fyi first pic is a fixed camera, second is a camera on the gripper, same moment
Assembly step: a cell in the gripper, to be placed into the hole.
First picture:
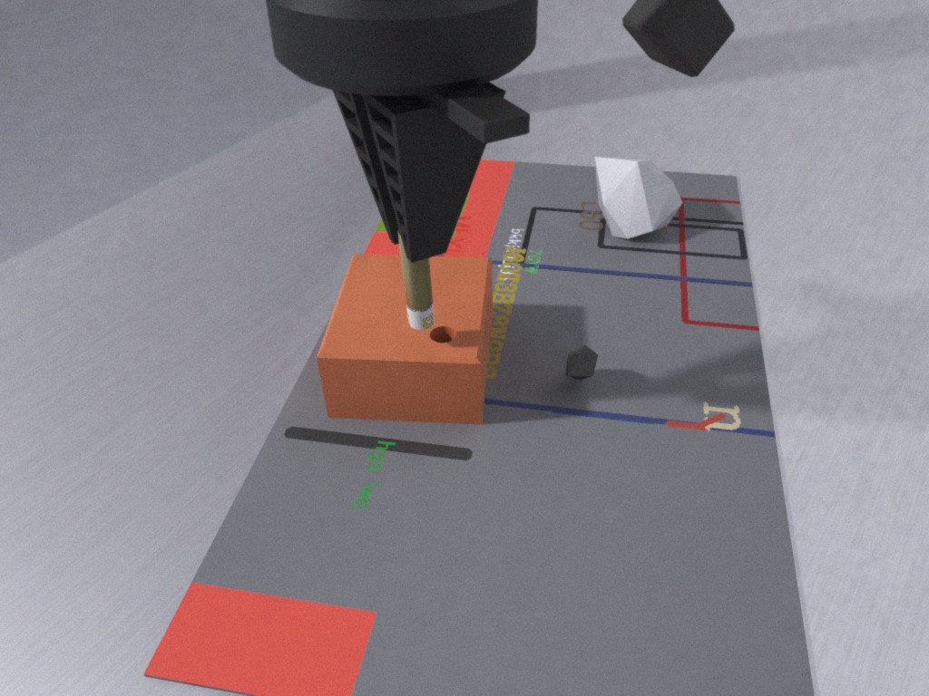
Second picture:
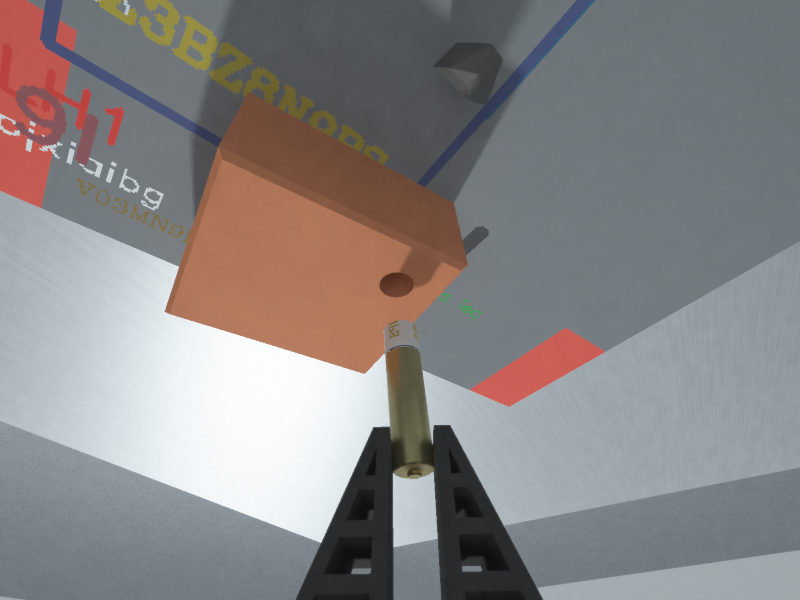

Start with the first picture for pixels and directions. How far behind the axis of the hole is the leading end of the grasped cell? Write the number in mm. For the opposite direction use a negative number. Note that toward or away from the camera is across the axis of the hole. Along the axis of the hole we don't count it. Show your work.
The first picture: tip at (421, 321), hole at (442, 334)
The second picture: tip at (400, 329), hole at (396, 285)
Let g be the gap along the axis, d the offset away from the first picture's camera, and s the offset to the right in the first picture
s ≈ -8.3 mm
In the first picture it looks 5.5 mm out along the axis: 0.78 g + 0.63 d + 0.01 s = 5.5
In the second picture it looks 0.5 mm across the axis (right is positive): -0.91 d + 0.41 s = 0.5
Solving: g = 10.6 mm, d = -4.3 mm
Final answer: -4.3

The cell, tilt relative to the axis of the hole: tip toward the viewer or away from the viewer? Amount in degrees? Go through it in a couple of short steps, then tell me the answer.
If it were straight, the cell would be seen about 52° from end-on
It's seen about 49° from end-on
Its tail end leans 52 - 49 = 3° toward the viewer, so its tip points away from the viewer
Final answer: 3° away

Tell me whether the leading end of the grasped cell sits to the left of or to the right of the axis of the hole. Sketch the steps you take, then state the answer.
Tip at (421, 321), hole at (442, 334)
Gap along the axis ≈ 10.6 mm
Pushed straight in, it lands at (423, 342)
Its miss has a component of 20.1 px to the left
Scale that way ≈ 2.43 px/mm
Offset = 20.1 / 2.43 = 8.3 mm
Final answer: Left

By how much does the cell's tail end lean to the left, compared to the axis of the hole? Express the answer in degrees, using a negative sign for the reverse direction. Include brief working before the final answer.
Tip at (421, 321)
20 mm back along its center line: (417, 282)
If it were straight, that would be at (418, 280)
The difference has a component of 1.0 px to the left
At about 2.61 px/mm, that's 1.0 / 2.61 = 0.4 mm
Its tail end leans asin(0.4 / 20) = 1° that way, so its tip points to the right
Final answer: 1
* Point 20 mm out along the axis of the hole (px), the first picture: (440, 295)
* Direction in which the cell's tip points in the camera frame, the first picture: [0.04, 0.73, 0.68]
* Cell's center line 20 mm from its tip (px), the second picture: (405, 385)
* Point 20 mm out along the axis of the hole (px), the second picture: (398, 334)
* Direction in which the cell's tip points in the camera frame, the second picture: [-0.08, -0.74, 0.67]
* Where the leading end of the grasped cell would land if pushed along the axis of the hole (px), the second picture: (399, 305)
